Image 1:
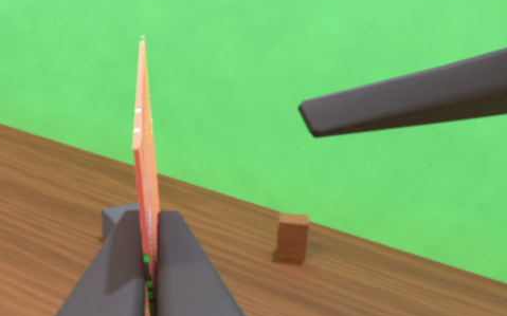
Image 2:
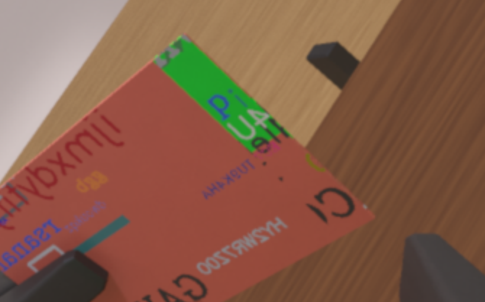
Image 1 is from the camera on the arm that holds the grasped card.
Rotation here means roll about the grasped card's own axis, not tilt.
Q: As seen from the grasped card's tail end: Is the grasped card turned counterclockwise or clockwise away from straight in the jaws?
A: Counterclockwise
